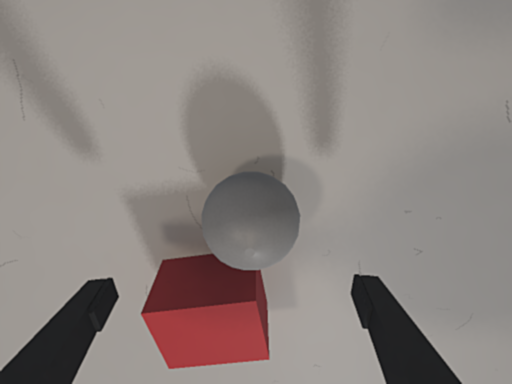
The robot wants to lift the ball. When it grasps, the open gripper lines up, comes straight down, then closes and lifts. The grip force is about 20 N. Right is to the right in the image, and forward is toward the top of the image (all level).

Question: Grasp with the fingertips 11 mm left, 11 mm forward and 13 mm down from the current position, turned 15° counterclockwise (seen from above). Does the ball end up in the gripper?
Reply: Yes
